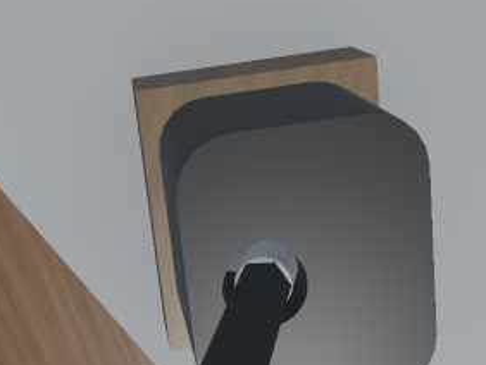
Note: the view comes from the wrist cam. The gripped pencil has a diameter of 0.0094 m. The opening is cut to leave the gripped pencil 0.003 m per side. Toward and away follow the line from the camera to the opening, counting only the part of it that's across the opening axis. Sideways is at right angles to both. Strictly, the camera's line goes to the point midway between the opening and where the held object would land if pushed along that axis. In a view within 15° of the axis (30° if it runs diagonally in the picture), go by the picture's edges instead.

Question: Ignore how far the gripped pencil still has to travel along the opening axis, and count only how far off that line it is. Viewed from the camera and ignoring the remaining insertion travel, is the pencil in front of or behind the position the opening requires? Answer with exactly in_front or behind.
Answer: in_front
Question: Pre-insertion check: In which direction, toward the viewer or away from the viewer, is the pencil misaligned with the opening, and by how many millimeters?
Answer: Toward the viewer, 5.1 mm
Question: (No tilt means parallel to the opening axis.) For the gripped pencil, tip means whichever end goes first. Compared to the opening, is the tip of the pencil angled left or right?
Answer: Right.
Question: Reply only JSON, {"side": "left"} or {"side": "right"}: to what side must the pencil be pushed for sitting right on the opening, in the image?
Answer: {"side": "left"}
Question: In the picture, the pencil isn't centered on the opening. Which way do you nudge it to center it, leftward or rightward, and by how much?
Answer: Leftward, 2.7 mm
